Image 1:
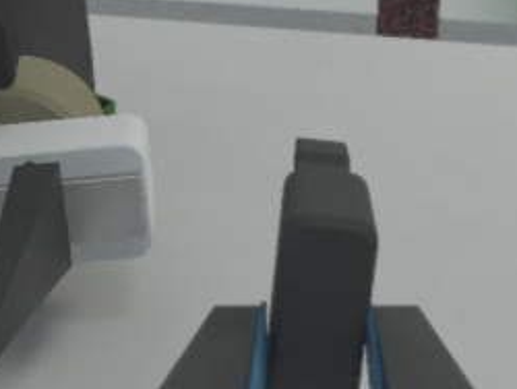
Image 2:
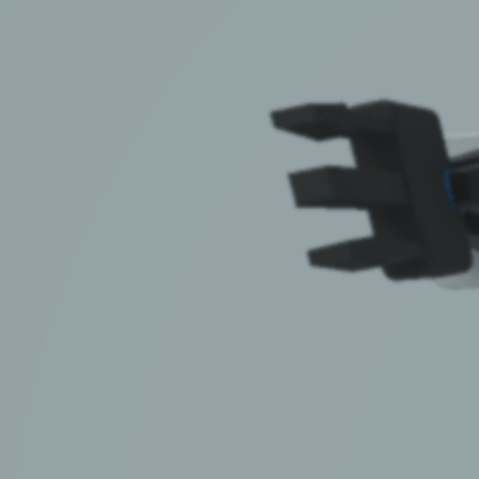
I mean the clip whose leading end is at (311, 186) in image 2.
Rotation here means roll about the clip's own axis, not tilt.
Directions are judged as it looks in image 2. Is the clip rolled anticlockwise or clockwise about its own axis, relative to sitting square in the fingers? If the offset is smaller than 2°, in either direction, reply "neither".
Anticlockwise
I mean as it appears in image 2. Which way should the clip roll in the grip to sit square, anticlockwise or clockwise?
Clockwise
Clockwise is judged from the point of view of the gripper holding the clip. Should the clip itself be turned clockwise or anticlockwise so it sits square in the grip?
Anticlockwise
